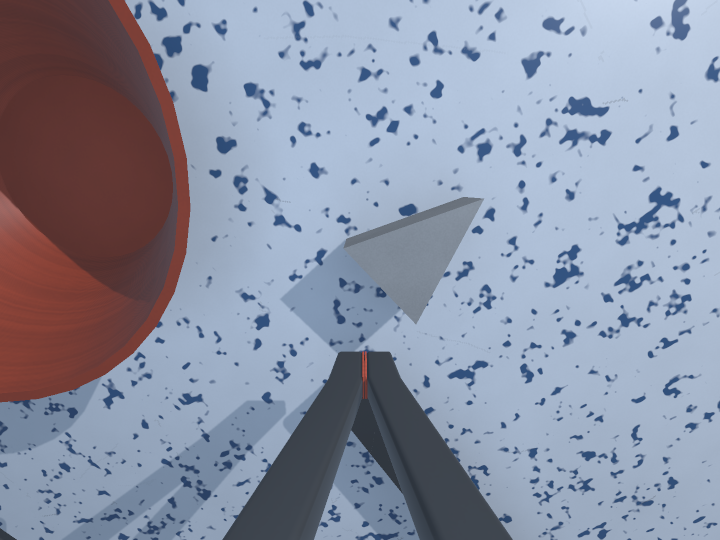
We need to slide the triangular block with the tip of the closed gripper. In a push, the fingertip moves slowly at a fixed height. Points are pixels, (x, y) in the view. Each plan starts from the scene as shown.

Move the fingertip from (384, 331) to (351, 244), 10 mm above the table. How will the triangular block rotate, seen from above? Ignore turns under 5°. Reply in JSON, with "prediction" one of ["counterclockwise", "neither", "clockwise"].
{"prediction": "clockwise"}

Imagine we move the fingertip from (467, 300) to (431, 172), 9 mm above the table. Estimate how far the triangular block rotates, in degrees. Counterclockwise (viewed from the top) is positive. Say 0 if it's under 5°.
40

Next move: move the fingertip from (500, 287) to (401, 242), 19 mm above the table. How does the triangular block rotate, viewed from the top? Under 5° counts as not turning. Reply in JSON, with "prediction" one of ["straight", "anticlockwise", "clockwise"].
{"prediction": "anticlockwise"}

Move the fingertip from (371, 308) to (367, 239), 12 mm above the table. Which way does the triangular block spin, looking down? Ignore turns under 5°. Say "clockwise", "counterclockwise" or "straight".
clockwise

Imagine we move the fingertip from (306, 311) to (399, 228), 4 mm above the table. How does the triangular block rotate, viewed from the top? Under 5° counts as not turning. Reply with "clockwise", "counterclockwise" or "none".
clockwise

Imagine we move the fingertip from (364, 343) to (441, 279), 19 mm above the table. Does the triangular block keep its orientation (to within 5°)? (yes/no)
no
